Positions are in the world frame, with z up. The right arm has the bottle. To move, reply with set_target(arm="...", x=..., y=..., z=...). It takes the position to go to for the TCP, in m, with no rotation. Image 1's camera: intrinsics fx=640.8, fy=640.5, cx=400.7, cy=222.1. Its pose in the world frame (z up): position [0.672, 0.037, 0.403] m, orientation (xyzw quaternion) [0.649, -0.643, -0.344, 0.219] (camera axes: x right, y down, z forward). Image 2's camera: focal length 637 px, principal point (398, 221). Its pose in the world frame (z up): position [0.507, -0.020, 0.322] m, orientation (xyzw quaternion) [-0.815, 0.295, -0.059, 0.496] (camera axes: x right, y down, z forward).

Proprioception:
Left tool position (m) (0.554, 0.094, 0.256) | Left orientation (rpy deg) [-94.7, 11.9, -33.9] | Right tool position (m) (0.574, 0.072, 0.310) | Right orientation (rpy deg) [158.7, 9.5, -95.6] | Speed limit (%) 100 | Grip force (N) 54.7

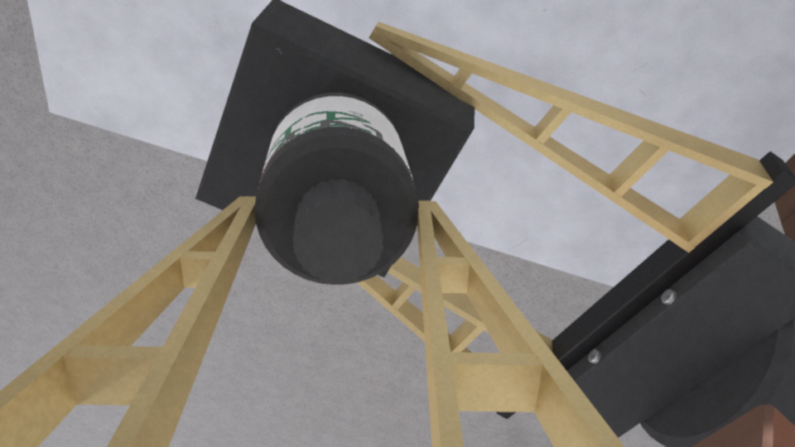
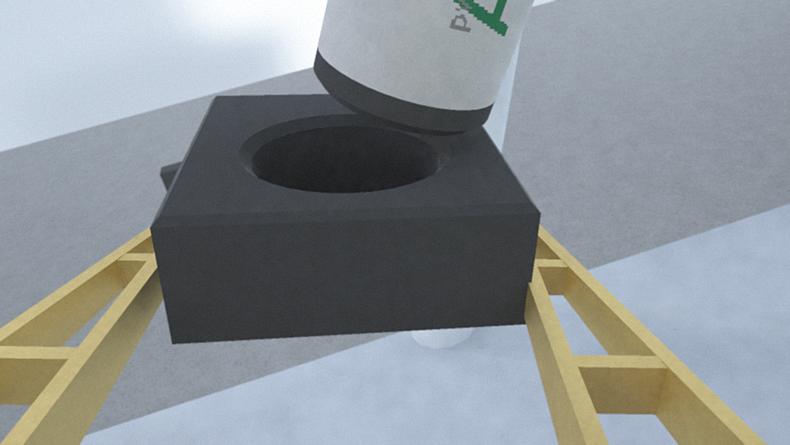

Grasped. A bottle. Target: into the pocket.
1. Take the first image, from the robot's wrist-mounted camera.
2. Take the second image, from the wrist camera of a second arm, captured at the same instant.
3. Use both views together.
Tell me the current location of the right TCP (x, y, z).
(0.574, 0.072, 0.310)

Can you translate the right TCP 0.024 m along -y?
set_target(arm="right", x=0.574, y=0.048, z=0.310)
